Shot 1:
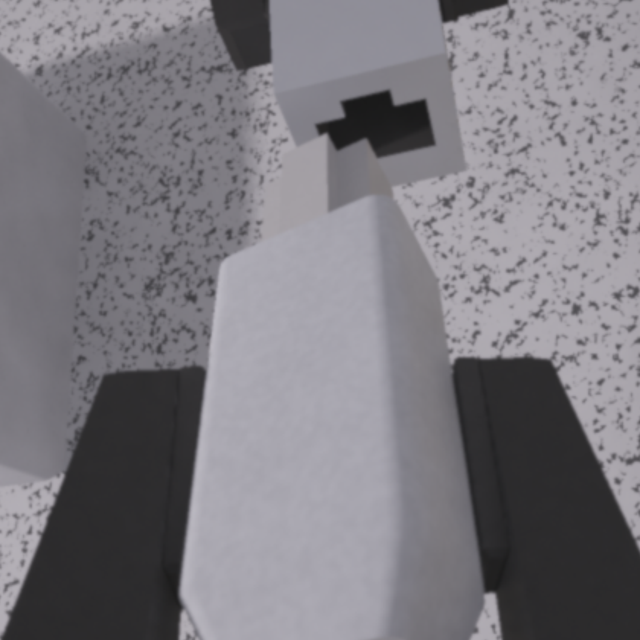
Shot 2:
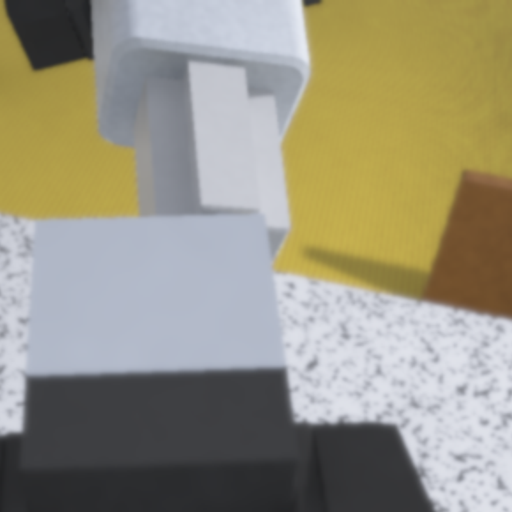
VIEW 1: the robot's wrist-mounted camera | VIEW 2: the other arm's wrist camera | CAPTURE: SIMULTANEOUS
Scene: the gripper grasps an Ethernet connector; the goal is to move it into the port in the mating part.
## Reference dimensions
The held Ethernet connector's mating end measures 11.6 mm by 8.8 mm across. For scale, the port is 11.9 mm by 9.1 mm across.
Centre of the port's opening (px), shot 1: [376, 135]
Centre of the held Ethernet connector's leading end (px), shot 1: [329, 185]
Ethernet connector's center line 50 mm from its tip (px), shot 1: [335, 607]
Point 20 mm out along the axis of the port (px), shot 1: [393, 290]
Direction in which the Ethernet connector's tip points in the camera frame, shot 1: [-0.05, -0.76, 0.65]
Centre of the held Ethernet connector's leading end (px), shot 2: [215, 249]
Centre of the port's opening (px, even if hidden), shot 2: [153, 300]
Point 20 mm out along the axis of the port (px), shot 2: [147, 154]
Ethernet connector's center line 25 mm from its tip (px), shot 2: [193, 21]
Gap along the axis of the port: 5.8 mm
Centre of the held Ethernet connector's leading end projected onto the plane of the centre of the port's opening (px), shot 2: [220, 295]
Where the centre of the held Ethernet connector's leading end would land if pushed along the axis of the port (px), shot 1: [326, 143]

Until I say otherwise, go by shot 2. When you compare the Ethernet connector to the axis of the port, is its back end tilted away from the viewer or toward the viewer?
Toward

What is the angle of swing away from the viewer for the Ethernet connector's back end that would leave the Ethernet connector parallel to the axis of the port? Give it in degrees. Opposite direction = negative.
16.2

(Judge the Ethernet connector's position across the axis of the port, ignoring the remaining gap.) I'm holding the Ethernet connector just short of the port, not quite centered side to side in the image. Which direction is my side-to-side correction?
Leftward.

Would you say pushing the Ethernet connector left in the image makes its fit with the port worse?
No

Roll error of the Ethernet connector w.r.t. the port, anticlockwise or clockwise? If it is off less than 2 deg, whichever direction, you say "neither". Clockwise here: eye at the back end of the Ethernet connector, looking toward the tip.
Anticlockwise
